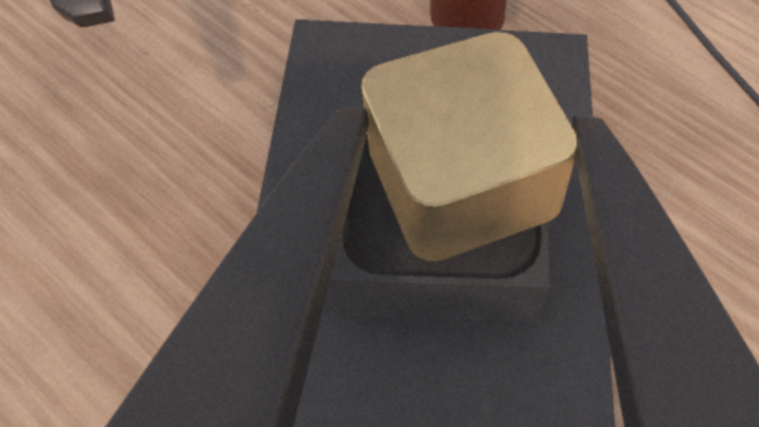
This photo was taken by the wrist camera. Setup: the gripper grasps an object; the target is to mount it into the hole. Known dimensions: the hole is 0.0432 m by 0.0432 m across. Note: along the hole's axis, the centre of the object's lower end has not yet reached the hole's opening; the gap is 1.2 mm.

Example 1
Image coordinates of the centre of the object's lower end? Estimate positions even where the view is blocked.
(464, 174)
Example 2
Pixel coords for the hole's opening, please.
(445, 189)
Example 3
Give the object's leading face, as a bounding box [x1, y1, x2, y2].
[364, 94, 568, 267]
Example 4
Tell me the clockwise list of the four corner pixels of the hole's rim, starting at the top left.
(358, 108), (538, 116), (542, 280), (337, 273)
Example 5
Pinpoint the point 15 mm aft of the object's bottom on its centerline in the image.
(467, 137)
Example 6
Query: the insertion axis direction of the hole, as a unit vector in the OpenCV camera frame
[-0.07, 0.55, 0.83]
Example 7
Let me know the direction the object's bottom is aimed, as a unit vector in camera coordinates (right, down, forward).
[-0.07, 0.55, 0.83]
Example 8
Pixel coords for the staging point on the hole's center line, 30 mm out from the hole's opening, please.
(447, 110)
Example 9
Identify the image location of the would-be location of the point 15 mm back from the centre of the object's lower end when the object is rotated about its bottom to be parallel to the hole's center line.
(467, 137)
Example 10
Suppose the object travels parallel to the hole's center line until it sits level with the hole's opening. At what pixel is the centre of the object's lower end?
(464, 177)
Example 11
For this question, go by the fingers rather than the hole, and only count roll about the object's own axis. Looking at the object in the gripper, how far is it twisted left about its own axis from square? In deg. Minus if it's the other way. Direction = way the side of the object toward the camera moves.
-24
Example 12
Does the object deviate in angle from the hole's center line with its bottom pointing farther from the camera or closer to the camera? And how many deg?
0°
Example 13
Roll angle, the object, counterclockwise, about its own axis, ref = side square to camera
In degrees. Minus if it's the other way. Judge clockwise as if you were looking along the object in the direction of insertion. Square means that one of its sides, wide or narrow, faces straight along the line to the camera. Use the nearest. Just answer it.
+25
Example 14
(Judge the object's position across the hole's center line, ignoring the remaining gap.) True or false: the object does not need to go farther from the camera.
True
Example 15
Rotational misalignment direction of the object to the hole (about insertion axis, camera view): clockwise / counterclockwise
counterclockwise
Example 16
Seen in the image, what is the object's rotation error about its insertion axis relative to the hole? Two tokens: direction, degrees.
anticlockwise 24
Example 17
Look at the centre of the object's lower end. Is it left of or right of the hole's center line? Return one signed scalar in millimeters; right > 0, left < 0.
+4.3
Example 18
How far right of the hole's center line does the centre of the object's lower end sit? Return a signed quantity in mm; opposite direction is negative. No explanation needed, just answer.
+4.3
